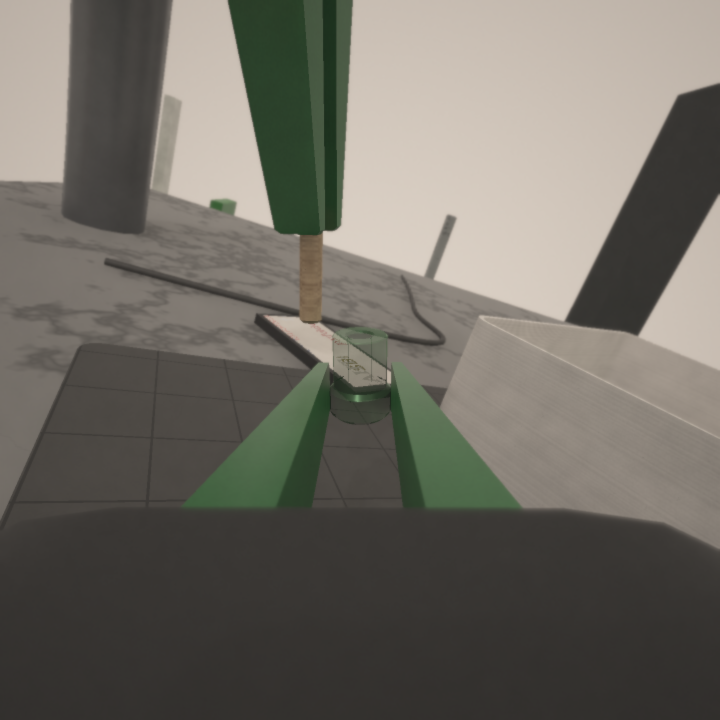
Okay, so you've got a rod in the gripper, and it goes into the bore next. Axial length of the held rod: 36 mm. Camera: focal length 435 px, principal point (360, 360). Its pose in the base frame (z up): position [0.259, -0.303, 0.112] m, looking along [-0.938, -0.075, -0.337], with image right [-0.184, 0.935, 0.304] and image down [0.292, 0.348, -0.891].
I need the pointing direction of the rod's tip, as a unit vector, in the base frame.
[0.06, 0.28, -0.96]
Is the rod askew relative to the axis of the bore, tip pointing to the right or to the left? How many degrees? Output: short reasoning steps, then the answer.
Tip at (310, 322)
20 mm back along its center line: (311, 262)
If it were straight, that would be at (307, 262)
The difference has a component of 3.3 px to the right
At about 3.09 px/mm, that's 3.3 / 3.09 = 1.1 mm
Its rear end leans asin(1.1 / 20) = 3° that way, so its tip points to the left
Final answer: left, 3 deg
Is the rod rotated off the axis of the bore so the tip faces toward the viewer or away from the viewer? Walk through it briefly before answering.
If it were straight, the rod would be seen about 74° from end-on
It's seen about 80° from end-on
Its rear end leans 80 - 74 = 6° away from the viewer, so its tip points toward the viewer
Final answer: toward
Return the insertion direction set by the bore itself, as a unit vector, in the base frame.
[-0.06, 0.31, -0.95]
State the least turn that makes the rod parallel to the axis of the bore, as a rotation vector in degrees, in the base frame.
[1, 7, 2]
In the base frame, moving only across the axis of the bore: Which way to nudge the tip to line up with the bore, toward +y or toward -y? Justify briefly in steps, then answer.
Move to the right ≈ 16.1 mm, along [-0.25, 0.92, 0.31]
Move away from the viewer ≈ -10.2 mm, along [-0.97, -0.25, -0.02]
y: 16.1 × 0.92 + -10.2 × -0.25 = 17.4 mm
Final answer: +y
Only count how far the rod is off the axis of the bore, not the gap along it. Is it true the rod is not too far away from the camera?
No
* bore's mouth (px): (359, 334)
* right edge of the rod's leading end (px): (318, 322)
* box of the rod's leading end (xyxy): [302, 321, 318, 323]
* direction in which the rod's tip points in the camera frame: [-0.04, 0.97, 0.25]
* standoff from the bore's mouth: 1.5 mm
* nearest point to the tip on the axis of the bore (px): (359, 329)
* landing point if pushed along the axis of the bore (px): (310, 326)
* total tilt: 7 deg
